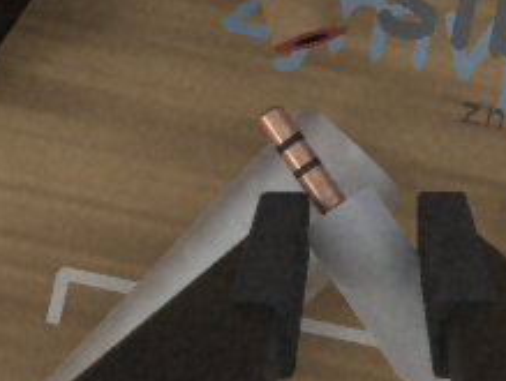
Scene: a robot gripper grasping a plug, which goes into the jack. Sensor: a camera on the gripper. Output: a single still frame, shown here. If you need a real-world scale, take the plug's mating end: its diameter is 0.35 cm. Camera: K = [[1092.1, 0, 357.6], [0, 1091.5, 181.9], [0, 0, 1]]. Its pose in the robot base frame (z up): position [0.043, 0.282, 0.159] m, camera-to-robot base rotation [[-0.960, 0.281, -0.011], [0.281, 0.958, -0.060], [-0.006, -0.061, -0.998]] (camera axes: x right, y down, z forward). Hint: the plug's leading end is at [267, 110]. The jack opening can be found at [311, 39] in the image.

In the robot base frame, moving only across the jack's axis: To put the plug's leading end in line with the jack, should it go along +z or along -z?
-z

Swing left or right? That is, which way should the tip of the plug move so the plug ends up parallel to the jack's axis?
right

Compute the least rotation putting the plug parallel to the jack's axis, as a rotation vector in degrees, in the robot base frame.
[-1, 0, -18]

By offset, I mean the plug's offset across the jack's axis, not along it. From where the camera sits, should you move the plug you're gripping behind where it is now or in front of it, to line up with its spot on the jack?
Behind

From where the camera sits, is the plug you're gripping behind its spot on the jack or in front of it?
In front

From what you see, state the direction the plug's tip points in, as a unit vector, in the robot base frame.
[0.31, -0.95, -0.01]
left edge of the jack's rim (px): [294, 44]
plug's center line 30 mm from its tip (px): [415, 324]
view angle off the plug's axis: 81°
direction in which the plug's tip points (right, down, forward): [-0.57, -0.82, 0.06]
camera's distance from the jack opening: 13.1 cm
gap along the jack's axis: 7 mm
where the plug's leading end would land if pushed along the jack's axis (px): [250, 52]
